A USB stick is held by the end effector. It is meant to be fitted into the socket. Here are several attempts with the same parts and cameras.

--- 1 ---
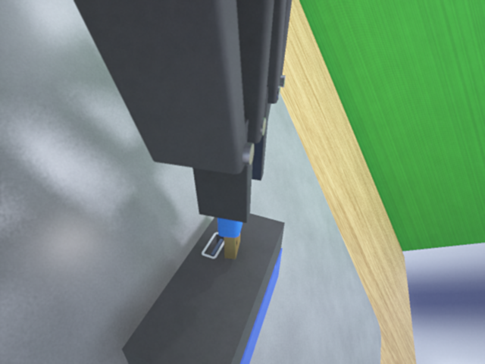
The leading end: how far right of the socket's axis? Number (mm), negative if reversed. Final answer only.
7.3
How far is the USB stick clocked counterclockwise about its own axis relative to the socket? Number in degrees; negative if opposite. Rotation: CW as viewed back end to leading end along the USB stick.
13
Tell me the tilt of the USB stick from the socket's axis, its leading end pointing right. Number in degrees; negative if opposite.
1
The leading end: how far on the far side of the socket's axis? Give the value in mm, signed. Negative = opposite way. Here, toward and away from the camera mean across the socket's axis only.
-5.3

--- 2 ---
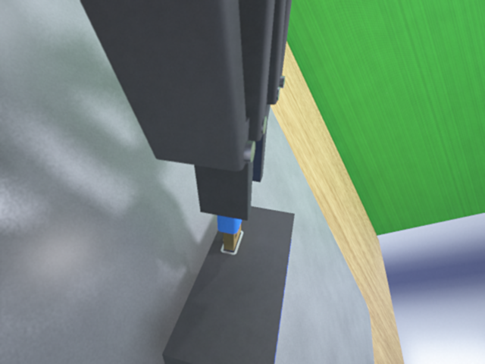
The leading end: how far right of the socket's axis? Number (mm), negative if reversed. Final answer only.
0.0
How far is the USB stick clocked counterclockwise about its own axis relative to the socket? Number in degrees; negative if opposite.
0
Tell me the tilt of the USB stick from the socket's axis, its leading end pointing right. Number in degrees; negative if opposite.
0
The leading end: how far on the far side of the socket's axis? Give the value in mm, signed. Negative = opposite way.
0.0

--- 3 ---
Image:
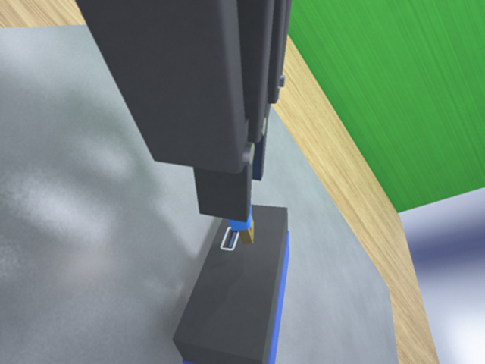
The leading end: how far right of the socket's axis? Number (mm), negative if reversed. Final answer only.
8.4
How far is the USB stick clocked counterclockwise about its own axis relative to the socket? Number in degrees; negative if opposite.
11
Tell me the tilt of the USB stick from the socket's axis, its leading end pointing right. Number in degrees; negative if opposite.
8
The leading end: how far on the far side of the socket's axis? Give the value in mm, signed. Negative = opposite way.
-8.2

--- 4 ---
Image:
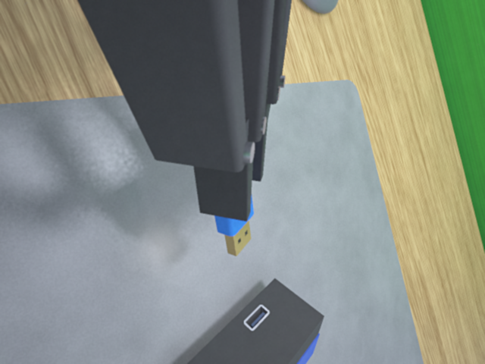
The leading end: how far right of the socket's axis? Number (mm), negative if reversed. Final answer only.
-9.6
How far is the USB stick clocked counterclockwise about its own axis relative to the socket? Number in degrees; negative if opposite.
13
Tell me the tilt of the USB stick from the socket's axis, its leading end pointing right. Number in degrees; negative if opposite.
8
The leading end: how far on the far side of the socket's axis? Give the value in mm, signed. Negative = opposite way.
1.3

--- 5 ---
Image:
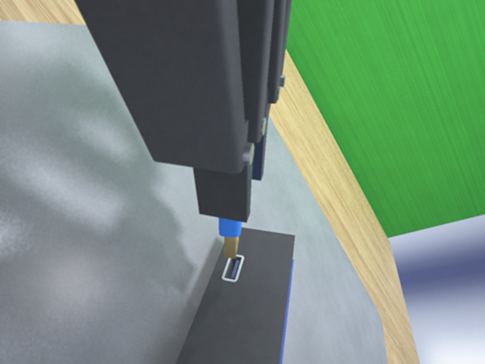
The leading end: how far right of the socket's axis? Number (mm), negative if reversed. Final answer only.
0.0
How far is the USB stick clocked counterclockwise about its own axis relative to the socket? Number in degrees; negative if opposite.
9
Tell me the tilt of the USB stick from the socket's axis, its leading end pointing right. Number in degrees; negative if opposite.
-3
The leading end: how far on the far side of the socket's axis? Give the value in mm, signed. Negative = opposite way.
0.0

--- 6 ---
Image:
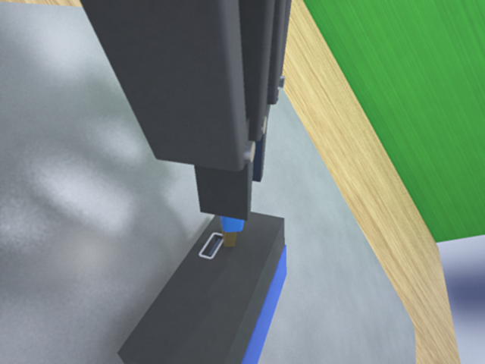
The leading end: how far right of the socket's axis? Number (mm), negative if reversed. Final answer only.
7.0
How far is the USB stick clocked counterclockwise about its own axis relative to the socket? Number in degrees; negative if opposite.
33
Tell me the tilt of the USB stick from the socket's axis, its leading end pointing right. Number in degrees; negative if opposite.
-11
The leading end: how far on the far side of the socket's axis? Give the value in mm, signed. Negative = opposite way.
2.3

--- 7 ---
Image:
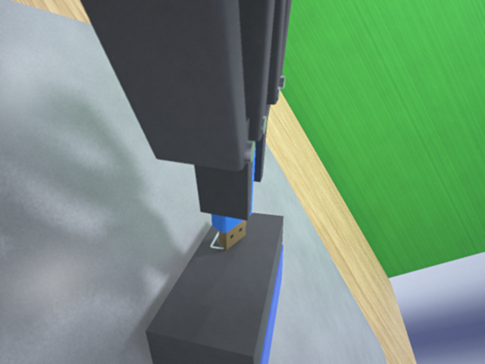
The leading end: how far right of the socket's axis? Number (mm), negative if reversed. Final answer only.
4.5
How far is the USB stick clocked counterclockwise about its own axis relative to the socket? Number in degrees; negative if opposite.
-29
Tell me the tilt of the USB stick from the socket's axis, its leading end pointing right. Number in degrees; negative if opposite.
-1
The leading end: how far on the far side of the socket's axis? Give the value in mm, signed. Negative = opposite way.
-3.7

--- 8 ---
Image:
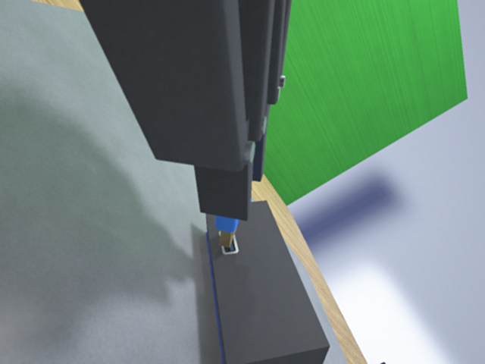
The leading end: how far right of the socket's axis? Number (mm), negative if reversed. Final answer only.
0.0
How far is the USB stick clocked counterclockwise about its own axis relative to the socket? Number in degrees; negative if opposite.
-25
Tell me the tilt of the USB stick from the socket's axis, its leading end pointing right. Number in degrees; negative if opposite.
-4
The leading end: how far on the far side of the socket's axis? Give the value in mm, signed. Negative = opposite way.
0.0
